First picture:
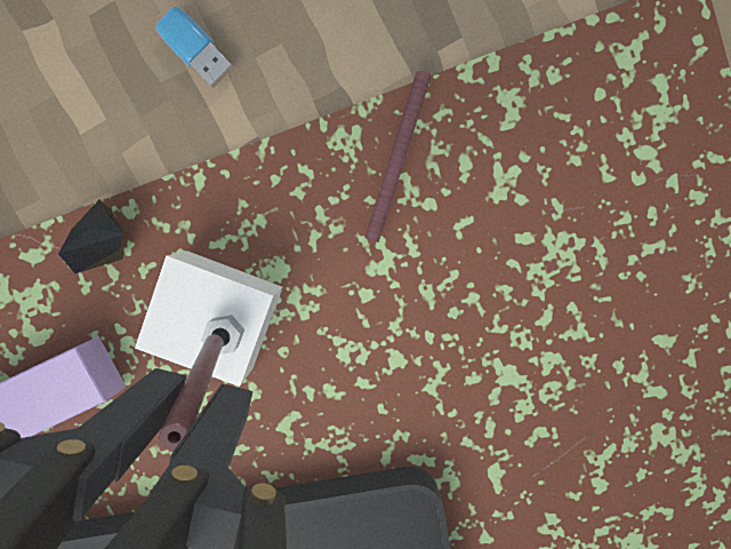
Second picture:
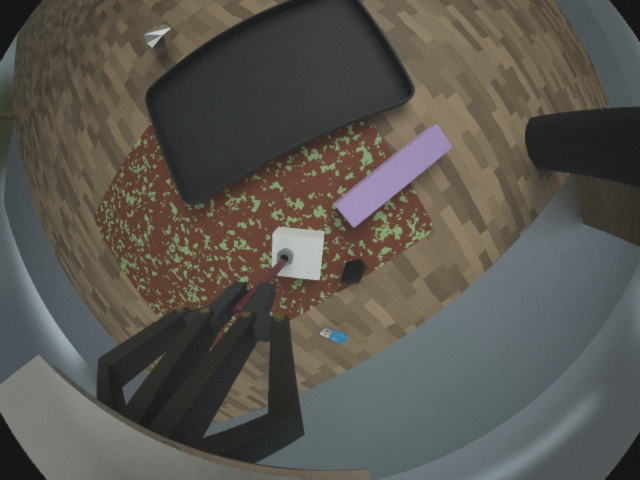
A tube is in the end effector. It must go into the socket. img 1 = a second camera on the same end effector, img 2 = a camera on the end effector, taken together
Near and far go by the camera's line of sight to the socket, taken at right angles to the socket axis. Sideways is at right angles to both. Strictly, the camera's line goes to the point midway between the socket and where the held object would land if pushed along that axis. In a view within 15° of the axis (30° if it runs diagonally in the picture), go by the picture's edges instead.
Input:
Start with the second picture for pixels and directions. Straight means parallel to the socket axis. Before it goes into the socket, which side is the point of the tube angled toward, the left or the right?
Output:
It's angled toward the right.
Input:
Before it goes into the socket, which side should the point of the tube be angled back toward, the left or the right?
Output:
It should be angled back toward the left.
